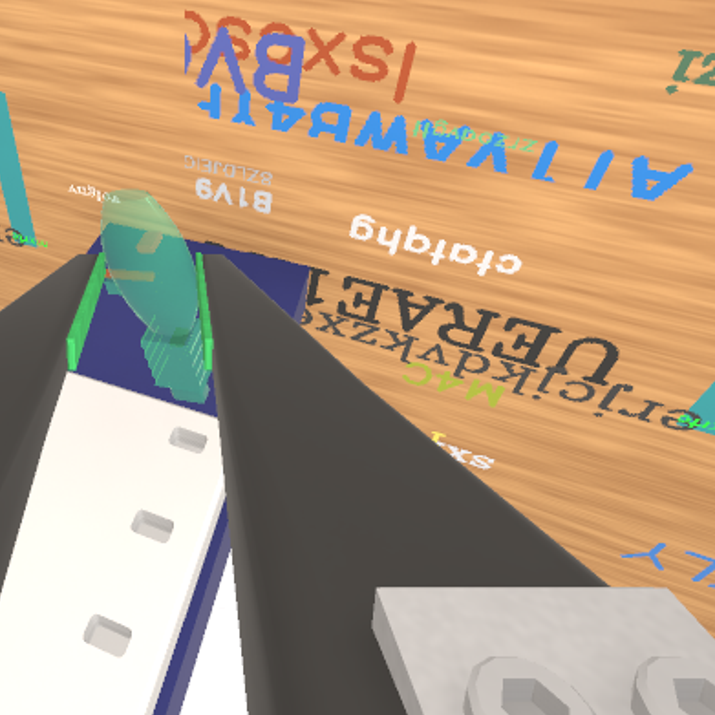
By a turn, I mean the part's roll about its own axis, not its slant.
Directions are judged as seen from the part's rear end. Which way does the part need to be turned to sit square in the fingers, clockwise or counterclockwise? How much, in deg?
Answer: counterclockwise, 21°
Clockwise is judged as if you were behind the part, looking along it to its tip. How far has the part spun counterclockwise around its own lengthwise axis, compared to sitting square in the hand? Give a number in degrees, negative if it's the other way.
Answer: -21
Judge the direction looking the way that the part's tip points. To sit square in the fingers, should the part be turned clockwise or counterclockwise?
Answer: counterclockwise
